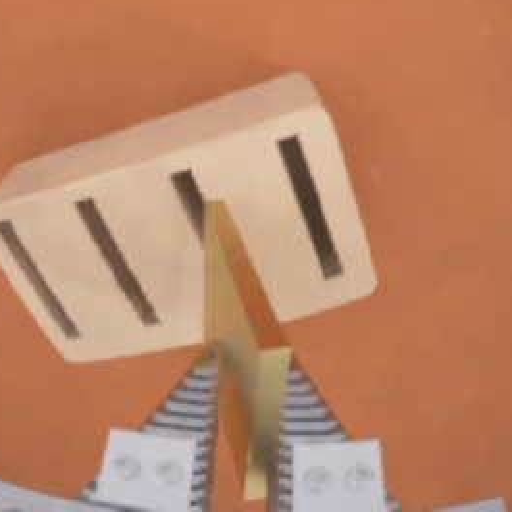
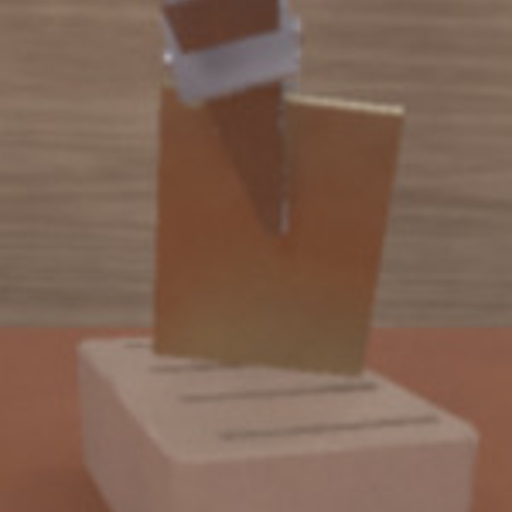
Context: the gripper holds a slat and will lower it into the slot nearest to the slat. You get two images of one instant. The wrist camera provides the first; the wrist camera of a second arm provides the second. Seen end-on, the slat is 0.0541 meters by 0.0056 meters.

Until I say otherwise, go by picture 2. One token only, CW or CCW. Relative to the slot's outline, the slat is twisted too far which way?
CW

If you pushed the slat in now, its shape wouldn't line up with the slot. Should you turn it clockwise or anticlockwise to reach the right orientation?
Turn it anticlockwise.

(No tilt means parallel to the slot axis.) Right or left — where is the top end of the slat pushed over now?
It is pushed over to the right.

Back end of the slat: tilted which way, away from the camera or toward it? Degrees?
Toward the camera, 11.0°

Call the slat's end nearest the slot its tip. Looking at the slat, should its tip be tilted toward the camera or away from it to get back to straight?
toward

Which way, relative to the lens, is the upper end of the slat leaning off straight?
Toward the lens

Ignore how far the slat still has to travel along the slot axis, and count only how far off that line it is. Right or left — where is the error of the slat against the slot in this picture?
Left
